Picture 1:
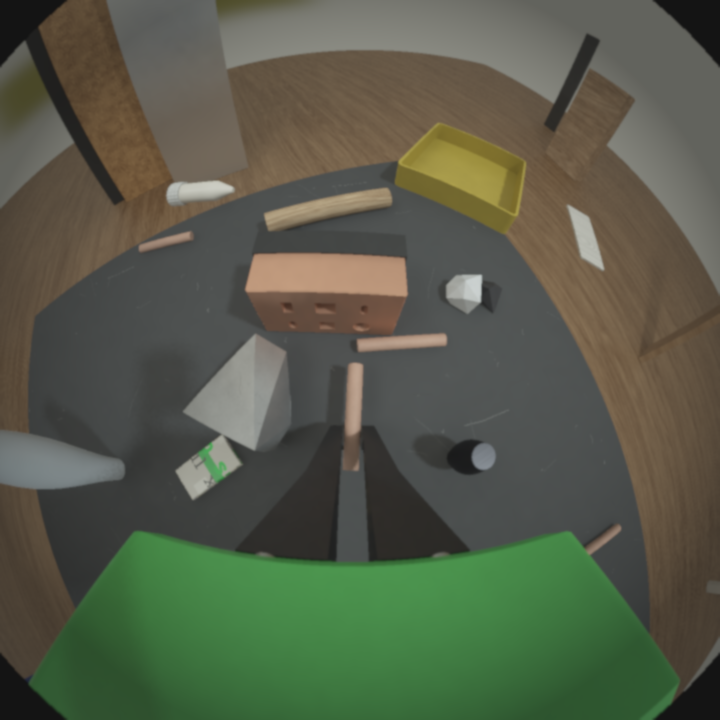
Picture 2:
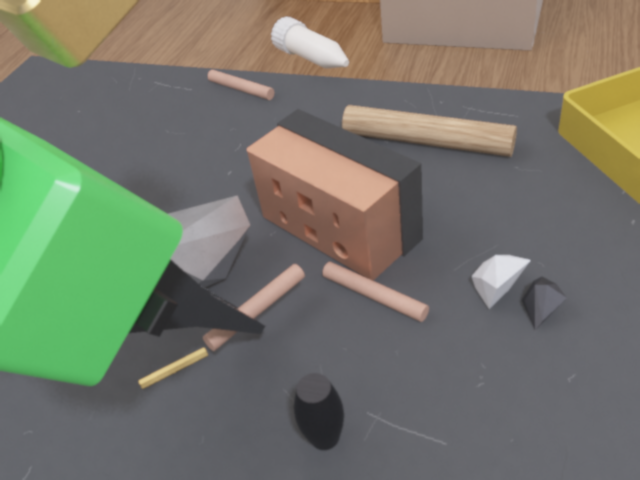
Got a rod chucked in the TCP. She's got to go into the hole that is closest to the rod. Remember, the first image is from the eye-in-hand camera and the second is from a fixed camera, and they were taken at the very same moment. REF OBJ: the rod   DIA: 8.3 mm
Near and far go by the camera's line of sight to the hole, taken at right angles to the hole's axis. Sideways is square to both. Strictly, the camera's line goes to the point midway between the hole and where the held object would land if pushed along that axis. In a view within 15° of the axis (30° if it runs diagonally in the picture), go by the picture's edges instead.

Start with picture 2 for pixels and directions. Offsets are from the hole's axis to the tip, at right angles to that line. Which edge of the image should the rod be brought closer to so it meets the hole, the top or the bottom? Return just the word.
bottom
